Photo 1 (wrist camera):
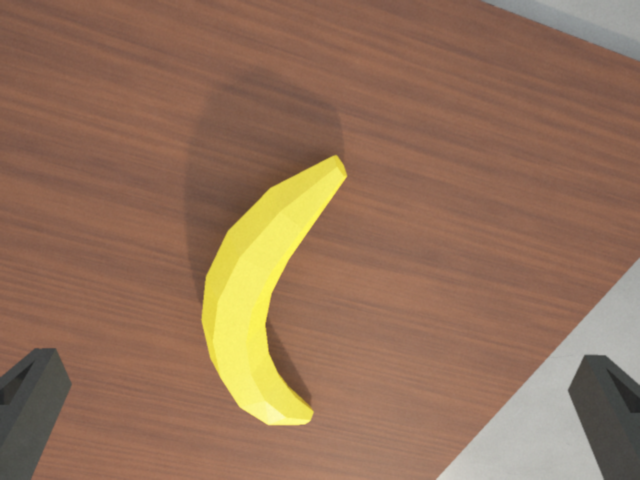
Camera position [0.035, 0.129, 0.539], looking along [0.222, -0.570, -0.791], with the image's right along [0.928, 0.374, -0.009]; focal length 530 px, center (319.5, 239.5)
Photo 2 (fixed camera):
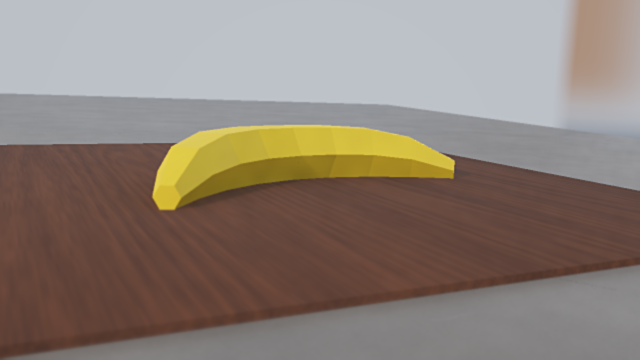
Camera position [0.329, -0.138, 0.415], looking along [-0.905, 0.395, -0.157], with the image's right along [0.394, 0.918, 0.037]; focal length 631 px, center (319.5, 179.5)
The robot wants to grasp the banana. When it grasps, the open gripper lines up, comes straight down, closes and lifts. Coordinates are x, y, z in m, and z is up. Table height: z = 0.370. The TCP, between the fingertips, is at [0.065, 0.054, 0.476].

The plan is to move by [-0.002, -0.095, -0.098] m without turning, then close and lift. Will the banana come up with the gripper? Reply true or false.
true

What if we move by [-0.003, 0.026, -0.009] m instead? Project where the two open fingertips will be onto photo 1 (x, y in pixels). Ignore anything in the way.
[80, 230] and [636, 236]

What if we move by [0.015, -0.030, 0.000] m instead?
[119, 461] and [544, 466]

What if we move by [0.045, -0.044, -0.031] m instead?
[243, 408] and [564, 412]

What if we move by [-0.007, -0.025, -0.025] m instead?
[64, 339] and [448, 344]
